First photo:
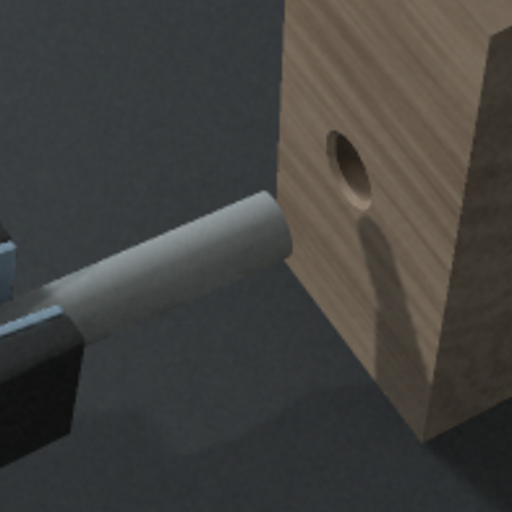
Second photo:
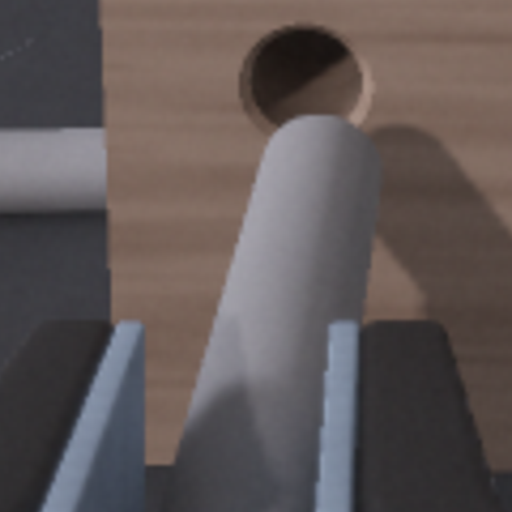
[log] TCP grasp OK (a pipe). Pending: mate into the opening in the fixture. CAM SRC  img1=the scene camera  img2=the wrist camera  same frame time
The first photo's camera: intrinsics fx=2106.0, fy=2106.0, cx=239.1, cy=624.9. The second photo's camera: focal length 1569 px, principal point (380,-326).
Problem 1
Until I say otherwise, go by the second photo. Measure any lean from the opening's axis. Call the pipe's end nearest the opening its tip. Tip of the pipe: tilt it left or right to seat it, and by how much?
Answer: Left by 2°
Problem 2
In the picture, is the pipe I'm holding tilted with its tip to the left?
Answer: No
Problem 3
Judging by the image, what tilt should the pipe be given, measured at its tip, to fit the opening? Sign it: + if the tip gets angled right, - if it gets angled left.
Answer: -2°
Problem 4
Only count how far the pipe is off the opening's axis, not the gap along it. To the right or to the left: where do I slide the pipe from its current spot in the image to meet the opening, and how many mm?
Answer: To the left, 3 mm
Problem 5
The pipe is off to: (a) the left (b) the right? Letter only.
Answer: b
